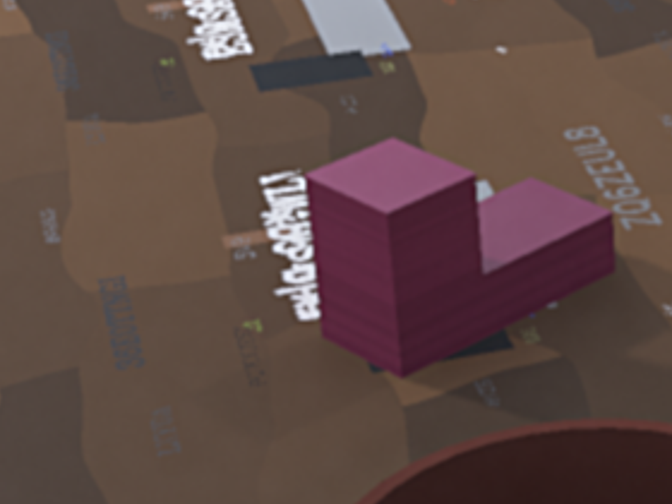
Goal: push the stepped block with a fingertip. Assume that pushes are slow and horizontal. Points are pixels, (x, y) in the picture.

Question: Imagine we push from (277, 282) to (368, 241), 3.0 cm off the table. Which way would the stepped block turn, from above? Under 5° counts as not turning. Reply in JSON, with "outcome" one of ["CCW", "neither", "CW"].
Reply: {"outcome": "neither"}
